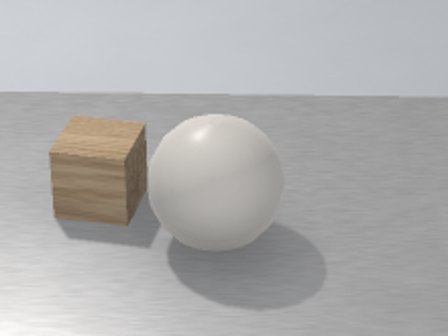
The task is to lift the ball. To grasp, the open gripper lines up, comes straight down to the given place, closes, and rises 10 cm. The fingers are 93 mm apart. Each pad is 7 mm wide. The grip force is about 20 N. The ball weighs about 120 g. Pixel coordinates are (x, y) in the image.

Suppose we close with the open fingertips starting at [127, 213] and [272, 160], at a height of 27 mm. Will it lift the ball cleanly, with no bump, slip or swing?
Yes.
